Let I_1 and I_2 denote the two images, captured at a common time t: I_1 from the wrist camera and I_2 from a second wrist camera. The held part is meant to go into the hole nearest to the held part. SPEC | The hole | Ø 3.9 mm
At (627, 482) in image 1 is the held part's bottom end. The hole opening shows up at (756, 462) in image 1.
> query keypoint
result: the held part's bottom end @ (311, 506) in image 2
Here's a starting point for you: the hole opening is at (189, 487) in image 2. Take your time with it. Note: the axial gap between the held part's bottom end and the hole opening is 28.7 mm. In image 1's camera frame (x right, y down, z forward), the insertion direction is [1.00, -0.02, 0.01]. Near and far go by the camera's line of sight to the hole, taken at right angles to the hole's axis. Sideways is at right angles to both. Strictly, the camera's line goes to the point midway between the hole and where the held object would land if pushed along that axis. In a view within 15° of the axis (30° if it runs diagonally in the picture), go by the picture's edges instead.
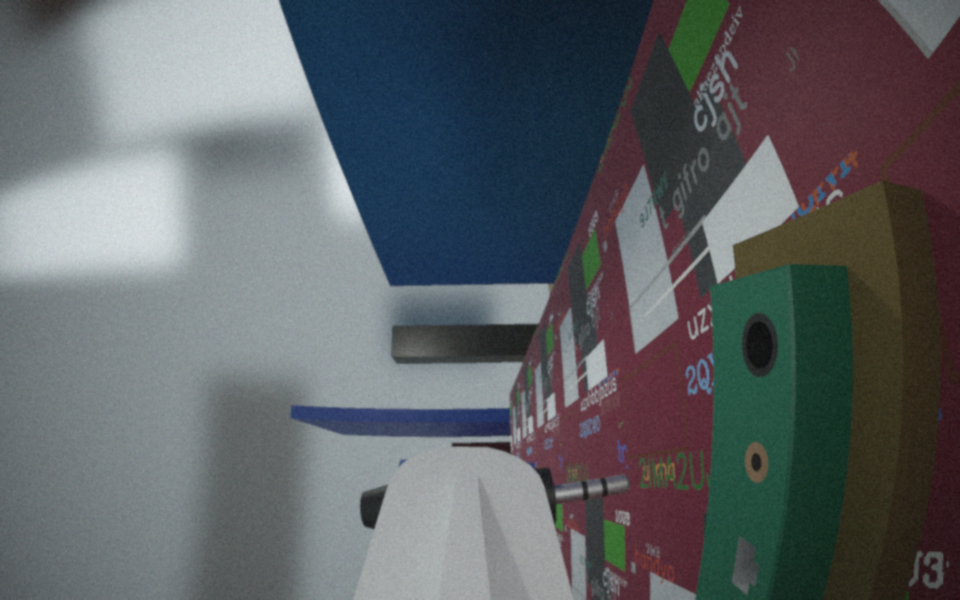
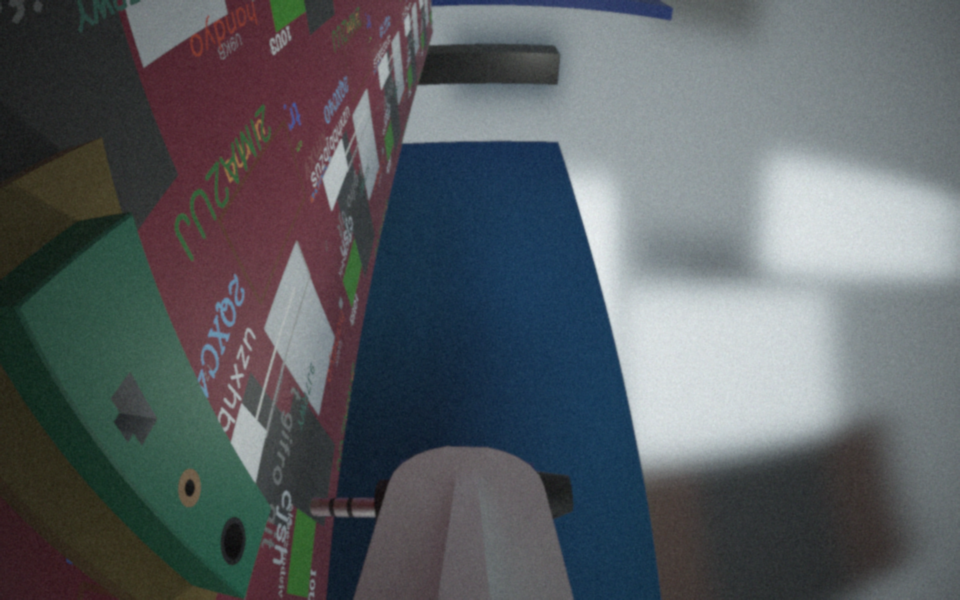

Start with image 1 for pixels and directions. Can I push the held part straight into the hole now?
Not yet. Tilt the held part's back end 4° toward the top of the picture and 3° to the near side, pivoting on its tip. Then guide it straight in.
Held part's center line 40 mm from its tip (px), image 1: (405, 508)
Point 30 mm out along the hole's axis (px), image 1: (620, 483)
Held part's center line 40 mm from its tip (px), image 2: (527, 498)
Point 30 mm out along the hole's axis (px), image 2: (318, 507)
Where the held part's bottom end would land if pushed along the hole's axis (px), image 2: (189, 487)
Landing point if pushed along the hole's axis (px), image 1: (756, 462)

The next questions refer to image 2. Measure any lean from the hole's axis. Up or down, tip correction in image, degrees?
Up 4°
